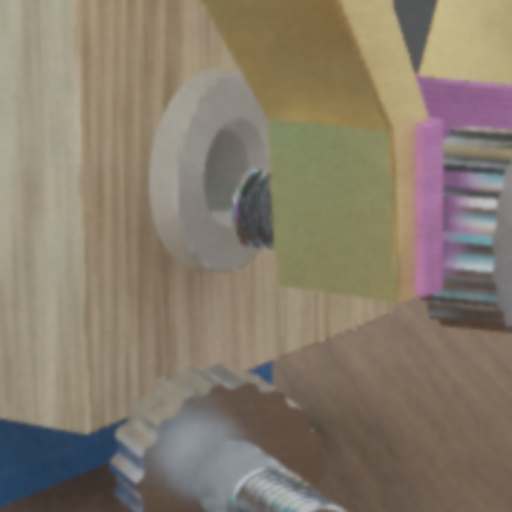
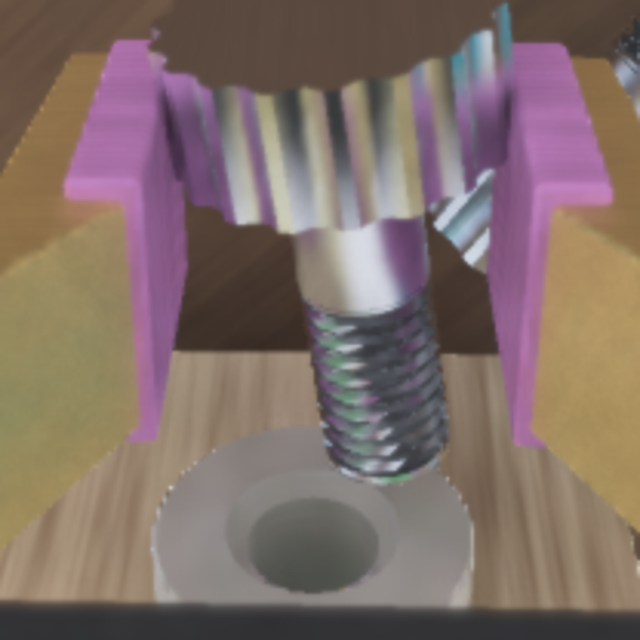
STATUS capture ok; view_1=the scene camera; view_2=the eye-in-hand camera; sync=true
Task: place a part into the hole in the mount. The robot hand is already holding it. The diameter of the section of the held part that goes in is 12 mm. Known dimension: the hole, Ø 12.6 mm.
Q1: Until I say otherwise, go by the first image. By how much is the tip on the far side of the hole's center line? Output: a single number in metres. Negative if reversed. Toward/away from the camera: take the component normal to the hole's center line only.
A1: -0.0060

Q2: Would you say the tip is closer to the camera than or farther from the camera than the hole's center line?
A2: Closer

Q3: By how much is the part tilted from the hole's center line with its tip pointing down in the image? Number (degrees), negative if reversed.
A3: +2

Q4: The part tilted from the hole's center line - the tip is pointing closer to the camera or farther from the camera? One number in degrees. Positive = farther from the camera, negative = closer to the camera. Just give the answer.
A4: -8
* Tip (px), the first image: (248, 207)
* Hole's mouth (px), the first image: (235, 172)
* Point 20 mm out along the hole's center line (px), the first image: (346, 186)
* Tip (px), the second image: (388, 445)
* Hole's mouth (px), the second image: (313, 528)
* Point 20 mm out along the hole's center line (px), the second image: (313, 357)
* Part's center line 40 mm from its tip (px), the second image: (333, 64)
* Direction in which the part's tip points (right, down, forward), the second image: [0.14, 0.87, 0.47]
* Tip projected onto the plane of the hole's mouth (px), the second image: (386, 504)
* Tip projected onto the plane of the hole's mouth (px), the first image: (208, 202)

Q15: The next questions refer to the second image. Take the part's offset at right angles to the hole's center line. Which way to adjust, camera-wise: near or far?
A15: Near.

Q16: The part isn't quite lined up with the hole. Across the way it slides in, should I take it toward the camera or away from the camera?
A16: toward
